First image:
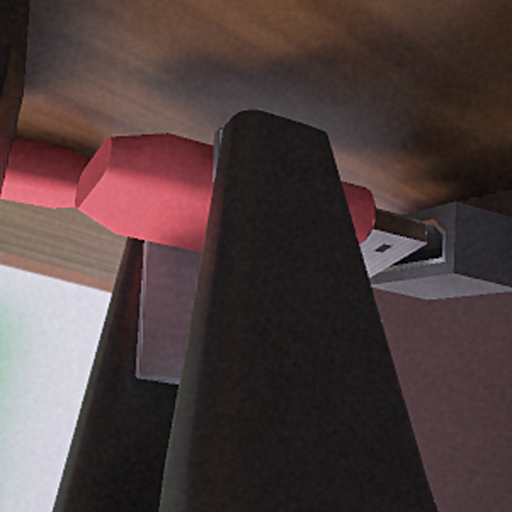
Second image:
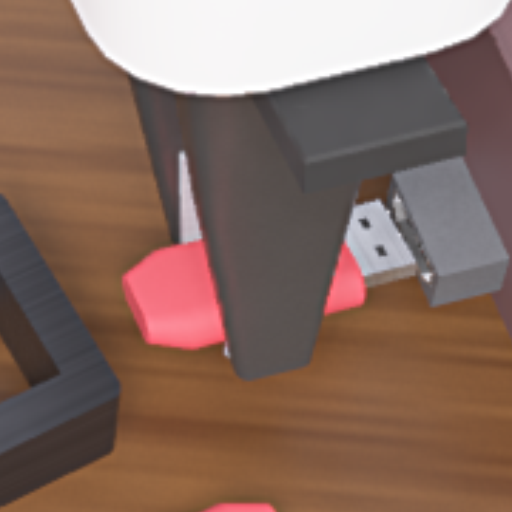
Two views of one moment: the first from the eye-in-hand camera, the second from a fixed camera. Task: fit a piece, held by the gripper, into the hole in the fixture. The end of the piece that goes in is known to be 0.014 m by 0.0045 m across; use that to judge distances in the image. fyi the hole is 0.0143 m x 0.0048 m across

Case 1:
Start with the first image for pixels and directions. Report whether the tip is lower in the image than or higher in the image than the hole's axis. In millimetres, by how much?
Lower, 0.7 mm
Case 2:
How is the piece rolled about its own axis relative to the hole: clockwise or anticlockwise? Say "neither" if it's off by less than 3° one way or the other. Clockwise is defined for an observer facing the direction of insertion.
Anticlockwise
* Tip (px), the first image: [394, 247]
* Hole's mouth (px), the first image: [407, 246]
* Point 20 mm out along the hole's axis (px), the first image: [280, 214]
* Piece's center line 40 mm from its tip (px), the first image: [112, 178]
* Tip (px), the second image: [398, 241]
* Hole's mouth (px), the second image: [411, 239]
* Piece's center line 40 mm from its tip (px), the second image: [151, 305]
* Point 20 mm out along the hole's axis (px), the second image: [289, 270]
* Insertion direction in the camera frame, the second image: [0.96, -0.20, 0.17]
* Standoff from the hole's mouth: 2.2 mm
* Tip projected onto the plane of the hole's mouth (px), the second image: [412, 237]
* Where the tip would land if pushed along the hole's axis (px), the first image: [407, 251]
